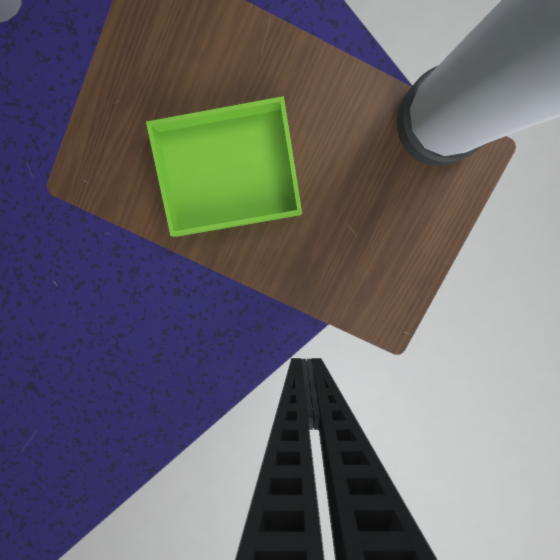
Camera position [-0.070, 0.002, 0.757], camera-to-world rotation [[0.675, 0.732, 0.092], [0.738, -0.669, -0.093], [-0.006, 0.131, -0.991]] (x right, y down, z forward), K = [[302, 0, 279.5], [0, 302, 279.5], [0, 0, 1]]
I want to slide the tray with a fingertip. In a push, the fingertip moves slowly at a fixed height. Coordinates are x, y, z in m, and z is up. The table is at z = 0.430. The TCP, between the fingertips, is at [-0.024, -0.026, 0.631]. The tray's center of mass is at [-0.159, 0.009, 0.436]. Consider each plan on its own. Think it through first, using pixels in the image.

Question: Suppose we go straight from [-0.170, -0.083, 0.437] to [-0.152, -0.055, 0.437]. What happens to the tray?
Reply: Center of mass: [228, 171]
Path: [157, 224] to [188, 219]
Looking along the push, its line passes 0.040 m right of the center of mass.
Pushing on the right turns it counterclockwise.
Answer: It slides, and turns counterclockwise by about 10° (seen from above).

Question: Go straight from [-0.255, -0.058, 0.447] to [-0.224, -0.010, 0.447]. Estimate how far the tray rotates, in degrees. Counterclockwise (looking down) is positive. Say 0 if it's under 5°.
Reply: Center of mass: [228, 171]
Path: [109, 142] to [166, 131]
Looking along the push, its line passes 0.044 m left of the center of mass.
Pushing on the left turns it clockwise.
Answer: -8

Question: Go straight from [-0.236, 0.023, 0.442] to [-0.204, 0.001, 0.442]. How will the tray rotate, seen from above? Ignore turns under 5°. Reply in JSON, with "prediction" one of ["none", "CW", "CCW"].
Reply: Center of mass: [228, 171]
Path: [182, 99] to [190, 141]
Looking along the push, its line passes 0.032 m right of the center of mass.
Pushing on the right turns it counterclockwise.
Answer: {"prediction": "CCW"}
